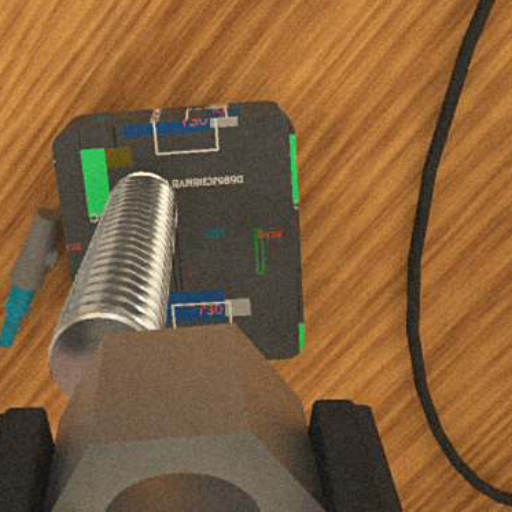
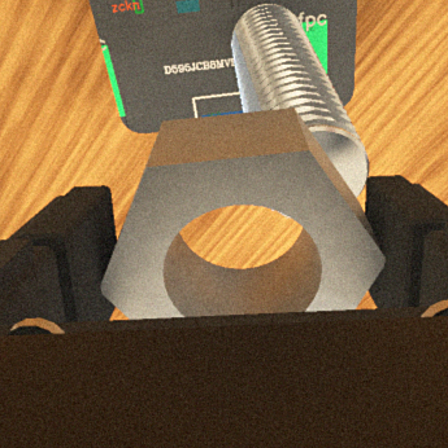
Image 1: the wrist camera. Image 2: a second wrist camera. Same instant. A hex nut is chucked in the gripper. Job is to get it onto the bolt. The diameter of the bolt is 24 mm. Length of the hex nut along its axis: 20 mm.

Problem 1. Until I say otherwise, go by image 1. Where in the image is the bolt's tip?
[102, 364]
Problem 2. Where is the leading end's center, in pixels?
[179, 408]
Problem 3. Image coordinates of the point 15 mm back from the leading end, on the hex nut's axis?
[181, 491]
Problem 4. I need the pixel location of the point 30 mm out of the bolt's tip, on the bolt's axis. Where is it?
[68, 498]
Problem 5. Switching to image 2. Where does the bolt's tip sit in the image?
[314, 178]
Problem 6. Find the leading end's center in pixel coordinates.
[240, 214]
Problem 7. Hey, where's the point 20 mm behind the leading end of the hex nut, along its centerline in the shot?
[243, 274]
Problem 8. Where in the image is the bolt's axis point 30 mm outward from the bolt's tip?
[349, 279]
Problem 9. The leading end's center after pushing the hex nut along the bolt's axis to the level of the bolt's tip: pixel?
[236, 182]
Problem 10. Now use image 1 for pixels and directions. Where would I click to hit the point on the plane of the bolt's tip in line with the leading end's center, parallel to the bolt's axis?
[181, 367]
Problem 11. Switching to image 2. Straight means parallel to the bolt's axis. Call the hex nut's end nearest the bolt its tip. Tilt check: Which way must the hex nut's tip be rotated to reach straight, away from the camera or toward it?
The tip must be rotated 10° toward the camera.
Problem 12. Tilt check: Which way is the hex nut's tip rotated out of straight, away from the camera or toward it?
The tip is rotated 10° away from the camera.
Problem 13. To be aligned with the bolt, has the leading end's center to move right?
yes
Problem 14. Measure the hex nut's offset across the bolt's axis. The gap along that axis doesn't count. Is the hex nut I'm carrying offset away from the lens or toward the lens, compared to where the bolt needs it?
It's offset toward the lens.
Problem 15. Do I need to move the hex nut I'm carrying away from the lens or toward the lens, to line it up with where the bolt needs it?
I need to move it away from the lens.
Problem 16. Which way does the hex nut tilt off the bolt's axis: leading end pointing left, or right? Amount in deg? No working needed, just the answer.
right, 1 degree
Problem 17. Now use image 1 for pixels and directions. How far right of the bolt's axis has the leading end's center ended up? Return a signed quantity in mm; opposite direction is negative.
16
